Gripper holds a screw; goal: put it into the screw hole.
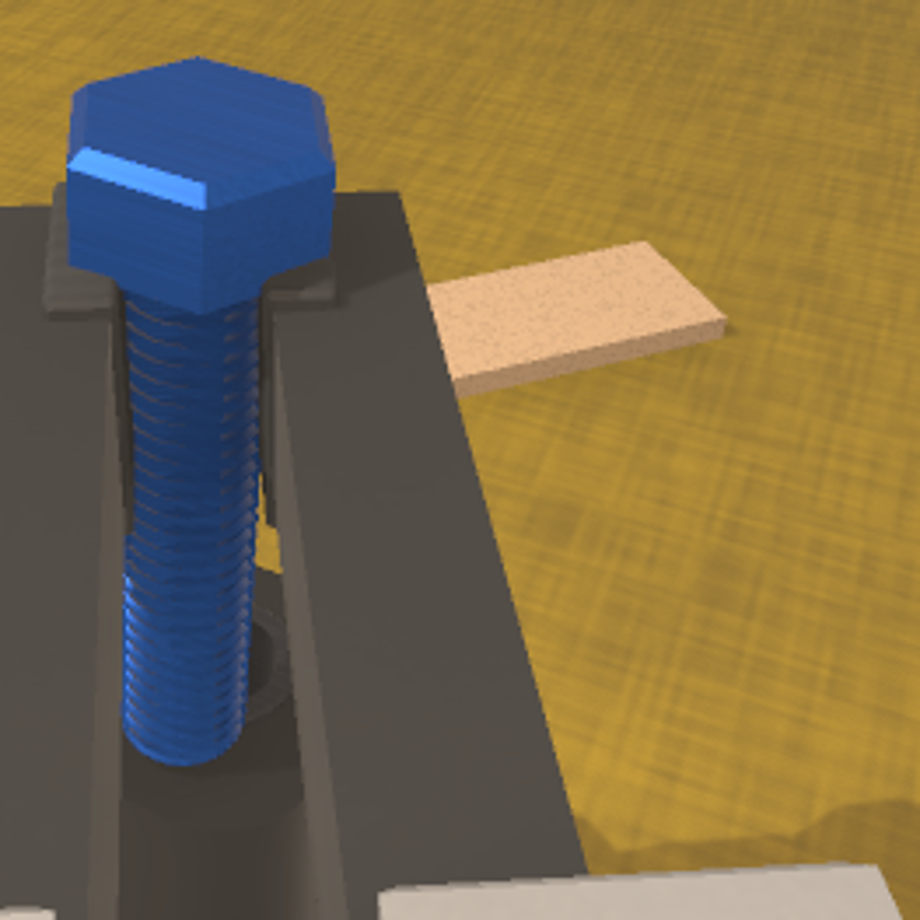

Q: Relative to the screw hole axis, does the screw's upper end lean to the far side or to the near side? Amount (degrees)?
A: Near side, 1°
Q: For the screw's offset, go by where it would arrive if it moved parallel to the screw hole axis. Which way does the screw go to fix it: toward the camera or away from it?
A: Away from the camera, 8 mm.
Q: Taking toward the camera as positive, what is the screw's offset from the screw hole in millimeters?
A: 8 mm
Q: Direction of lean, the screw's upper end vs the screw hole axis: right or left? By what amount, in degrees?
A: Right, 2°
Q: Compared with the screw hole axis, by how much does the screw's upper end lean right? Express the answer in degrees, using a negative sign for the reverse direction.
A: 2
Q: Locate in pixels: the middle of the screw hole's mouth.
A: (215, 656)
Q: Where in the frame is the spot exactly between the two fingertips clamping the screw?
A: (190, 289)
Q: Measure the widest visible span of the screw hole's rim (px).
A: 123 px
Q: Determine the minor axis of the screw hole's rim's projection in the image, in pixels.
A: 93 px
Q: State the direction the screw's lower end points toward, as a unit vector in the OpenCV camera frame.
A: [-0.04, 0.82, 0.56]
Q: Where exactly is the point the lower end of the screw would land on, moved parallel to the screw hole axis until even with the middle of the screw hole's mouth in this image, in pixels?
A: (182, 720)
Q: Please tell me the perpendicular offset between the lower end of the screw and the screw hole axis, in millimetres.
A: 9 mm
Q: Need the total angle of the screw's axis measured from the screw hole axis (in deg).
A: 2°
